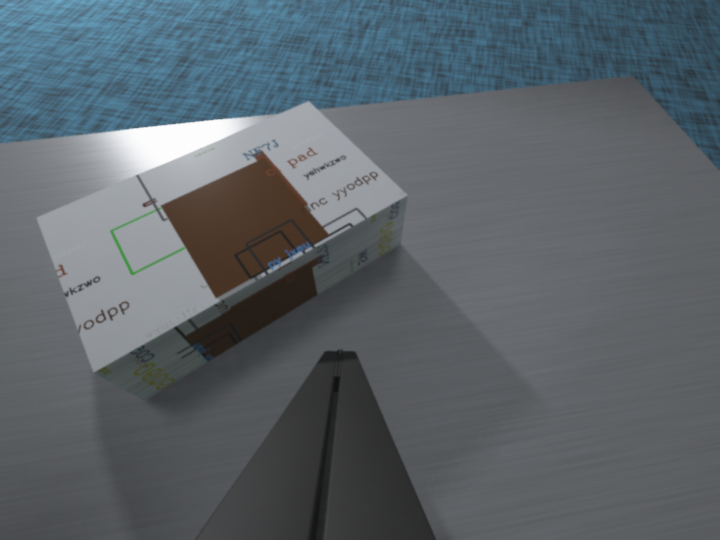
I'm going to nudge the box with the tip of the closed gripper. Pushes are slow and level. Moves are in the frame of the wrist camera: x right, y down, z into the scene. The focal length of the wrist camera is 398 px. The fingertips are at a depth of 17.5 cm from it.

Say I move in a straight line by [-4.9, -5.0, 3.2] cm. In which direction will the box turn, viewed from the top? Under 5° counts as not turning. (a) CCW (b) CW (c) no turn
c
